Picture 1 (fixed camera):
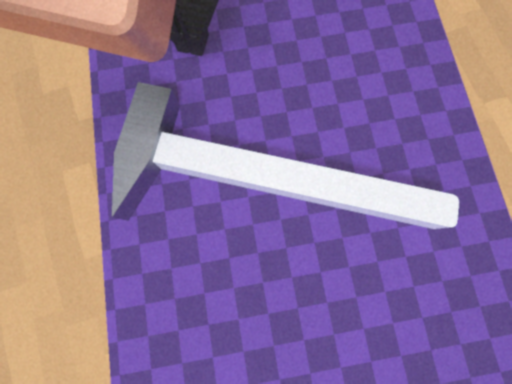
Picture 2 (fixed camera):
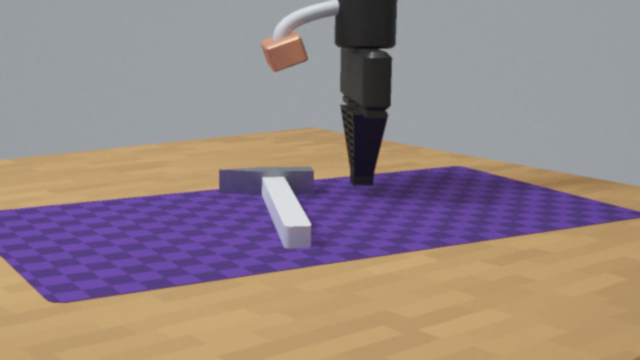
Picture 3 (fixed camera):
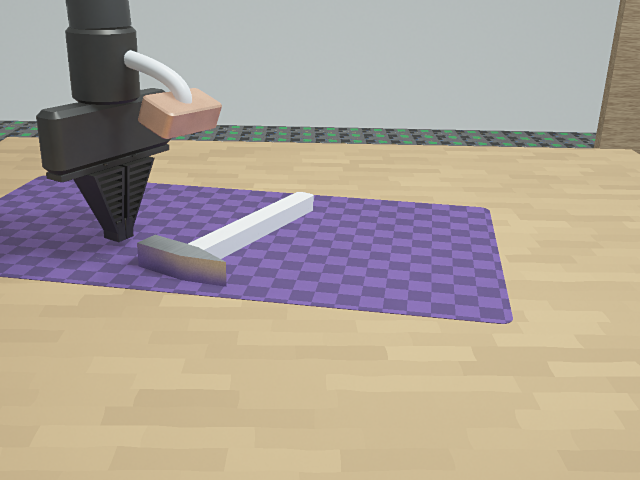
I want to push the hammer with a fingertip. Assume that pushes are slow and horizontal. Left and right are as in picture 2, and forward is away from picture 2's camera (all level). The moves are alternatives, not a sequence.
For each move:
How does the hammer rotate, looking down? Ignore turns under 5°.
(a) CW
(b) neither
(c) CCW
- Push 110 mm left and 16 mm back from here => c
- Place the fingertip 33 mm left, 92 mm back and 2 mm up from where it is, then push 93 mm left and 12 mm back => a
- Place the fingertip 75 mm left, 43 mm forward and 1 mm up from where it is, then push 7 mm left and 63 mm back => b
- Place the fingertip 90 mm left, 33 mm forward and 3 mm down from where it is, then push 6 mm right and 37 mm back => b
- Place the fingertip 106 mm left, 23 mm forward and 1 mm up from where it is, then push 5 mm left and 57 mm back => c
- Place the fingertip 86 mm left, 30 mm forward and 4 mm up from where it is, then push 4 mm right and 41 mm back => b
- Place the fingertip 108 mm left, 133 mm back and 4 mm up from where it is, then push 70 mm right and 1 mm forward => c
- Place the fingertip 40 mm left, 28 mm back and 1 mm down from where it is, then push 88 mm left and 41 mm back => a
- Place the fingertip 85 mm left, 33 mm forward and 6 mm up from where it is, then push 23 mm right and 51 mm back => a
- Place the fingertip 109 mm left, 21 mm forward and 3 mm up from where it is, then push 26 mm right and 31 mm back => b
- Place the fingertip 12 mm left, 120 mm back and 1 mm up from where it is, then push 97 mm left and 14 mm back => a
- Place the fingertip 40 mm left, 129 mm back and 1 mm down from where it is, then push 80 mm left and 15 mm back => a
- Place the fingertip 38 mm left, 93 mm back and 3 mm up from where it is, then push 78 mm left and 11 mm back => a
